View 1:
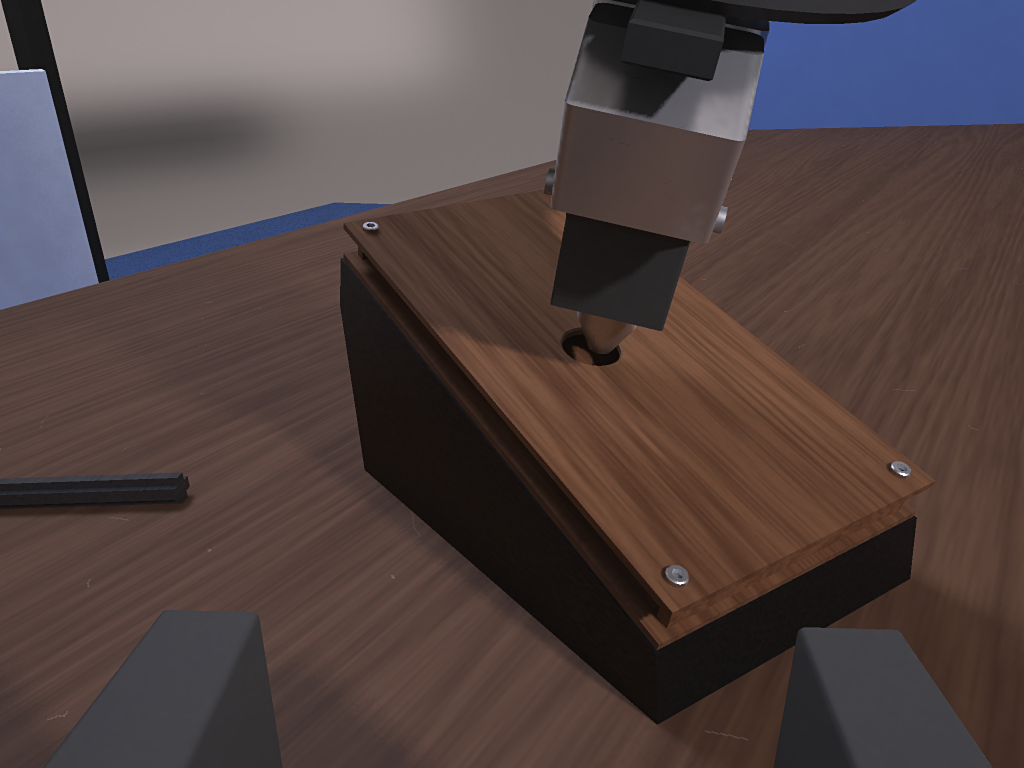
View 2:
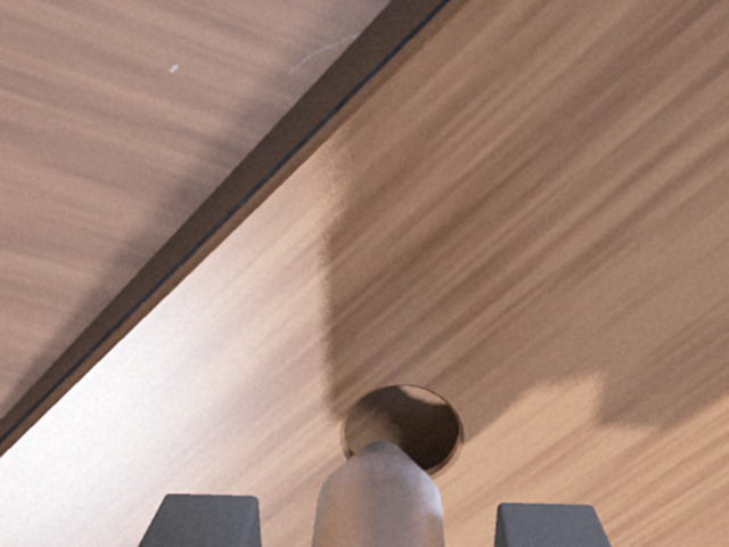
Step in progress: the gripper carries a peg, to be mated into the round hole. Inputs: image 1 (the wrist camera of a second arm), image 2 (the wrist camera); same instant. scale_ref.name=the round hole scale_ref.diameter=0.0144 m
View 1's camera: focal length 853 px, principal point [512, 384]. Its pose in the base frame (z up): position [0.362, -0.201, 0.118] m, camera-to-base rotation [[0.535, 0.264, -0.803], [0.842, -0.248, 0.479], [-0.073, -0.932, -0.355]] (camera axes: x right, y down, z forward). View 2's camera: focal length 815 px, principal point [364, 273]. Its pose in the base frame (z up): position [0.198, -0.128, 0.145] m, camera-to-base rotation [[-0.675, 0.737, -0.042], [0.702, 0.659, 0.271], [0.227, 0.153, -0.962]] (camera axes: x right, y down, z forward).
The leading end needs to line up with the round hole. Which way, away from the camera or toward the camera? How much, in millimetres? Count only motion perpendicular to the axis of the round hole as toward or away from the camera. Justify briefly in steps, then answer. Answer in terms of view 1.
View 1: leading end at [600, 346], round hole at [591, 345]
View 2: leading end at [381, 460], round hole at [401, 437]
Let g be the gap along the axis, d the offset away from view 1's camera, and s the offset to the right in view 1
s ≈ 1.9 mm
In view 1 it looks 0.2 mm out along the axis: 0.82 g + 0.58 d = 0.2
In view 2 it looks -2.5 mm across the axis (right is positive): 1.0 d - 0.01 s = -2.5
Solving: g = 2.0 mm, d = -2.5 mm
So: Away, 2.5 mm
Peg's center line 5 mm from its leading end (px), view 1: [604, 329]
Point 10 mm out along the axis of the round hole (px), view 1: [600, 311]
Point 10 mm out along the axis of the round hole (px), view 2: [401, 491]
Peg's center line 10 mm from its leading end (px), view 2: [379, 516]
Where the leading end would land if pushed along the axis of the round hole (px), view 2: [381, 449]
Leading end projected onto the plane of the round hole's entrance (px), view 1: [598, 353]

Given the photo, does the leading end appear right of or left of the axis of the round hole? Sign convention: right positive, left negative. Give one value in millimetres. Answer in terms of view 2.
-2.5
